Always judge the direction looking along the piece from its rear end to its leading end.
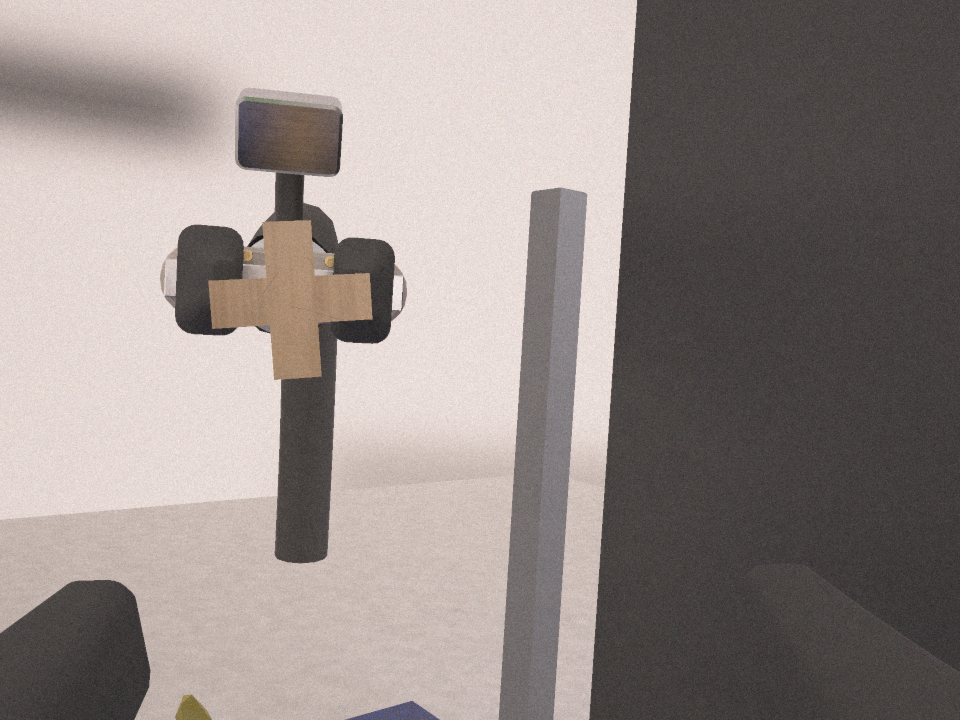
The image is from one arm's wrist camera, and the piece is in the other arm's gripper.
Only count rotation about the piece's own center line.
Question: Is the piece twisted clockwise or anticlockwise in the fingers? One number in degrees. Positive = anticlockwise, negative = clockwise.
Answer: -7
